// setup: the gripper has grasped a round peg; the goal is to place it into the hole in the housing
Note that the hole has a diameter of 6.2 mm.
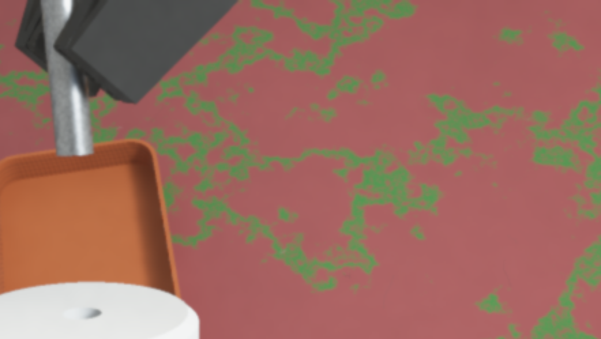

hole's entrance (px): (82, 313)
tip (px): (75, 154)
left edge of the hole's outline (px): (62, 314)
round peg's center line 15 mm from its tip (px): (65, 46)
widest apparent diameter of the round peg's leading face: 38 px
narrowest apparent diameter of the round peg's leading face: 2 px
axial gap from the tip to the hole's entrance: 24.7 mm
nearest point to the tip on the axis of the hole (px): (73, 154)
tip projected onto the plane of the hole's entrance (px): (83, 313)
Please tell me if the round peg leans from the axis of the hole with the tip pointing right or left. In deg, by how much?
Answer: 2.3 deg right
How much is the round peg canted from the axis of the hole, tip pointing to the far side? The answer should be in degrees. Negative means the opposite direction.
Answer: -4.4
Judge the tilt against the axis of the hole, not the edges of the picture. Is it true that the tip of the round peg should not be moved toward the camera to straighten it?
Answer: Yes
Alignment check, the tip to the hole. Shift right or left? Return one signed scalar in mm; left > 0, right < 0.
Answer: 0.2
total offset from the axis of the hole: 0.2 mm
